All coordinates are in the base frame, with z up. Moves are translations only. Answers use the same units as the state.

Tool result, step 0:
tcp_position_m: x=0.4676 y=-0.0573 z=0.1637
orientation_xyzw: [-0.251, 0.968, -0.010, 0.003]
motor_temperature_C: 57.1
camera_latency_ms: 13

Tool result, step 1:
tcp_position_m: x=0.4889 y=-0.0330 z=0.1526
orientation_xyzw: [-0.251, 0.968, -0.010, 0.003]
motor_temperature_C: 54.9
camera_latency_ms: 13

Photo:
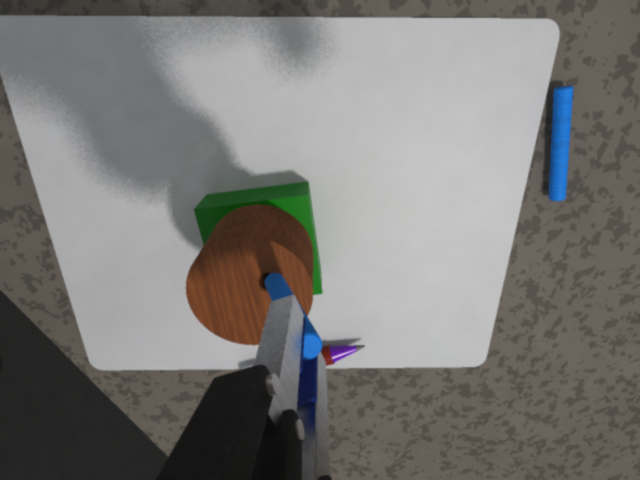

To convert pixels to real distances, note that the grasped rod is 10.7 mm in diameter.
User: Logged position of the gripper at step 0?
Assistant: x=0.4676 y=-0.0573 z=0.1637
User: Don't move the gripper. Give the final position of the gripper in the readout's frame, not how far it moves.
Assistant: x=0.4889 y=-0.0330 z=0.1526
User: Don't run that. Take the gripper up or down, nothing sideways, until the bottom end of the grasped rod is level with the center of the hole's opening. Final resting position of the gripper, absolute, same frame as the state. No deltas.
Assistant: x=0.4889 y=-0.0330 z=0.1484
